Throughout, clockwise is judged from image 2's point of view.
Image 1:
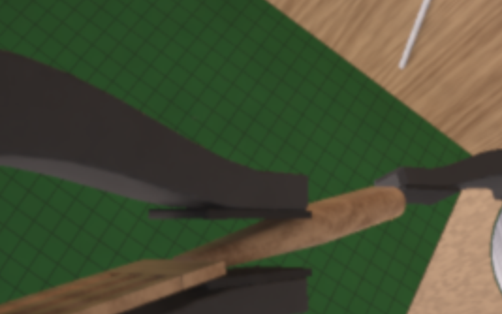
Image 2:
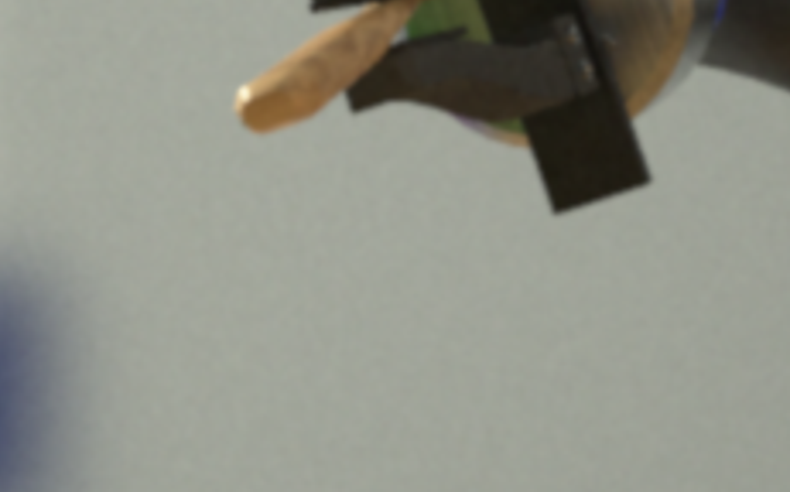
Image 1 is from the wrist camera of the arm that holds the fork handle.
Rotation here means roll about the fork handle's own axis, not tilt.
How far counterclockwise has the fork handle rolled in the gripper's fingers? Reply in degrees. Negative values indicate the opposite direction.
-1
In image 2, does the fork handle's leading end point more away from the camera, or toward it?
Toward
